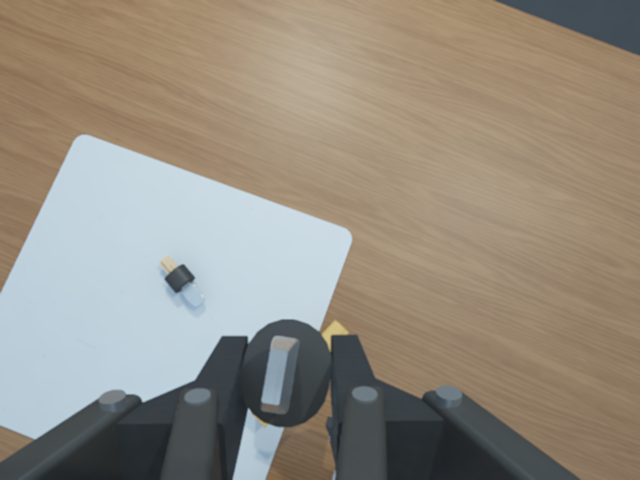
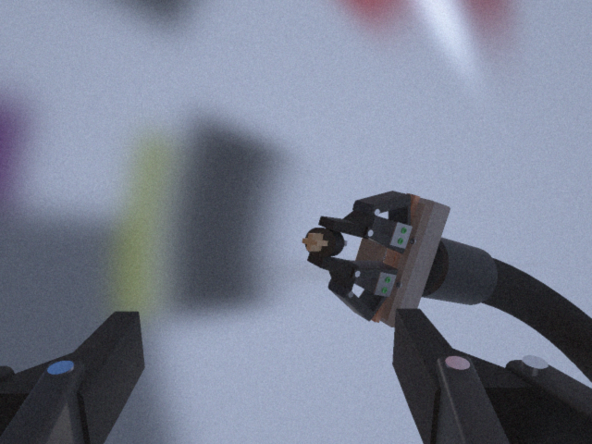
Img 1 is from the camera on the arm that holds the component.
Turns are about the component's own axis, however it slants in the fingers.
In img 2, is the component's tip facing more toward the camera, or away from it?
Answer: Toward
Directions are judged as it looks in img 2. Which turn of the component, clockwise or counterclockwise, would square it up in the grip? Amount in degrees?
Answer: Clockwise, 9 degrees
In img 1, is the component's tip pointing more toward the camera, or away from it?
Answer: Away
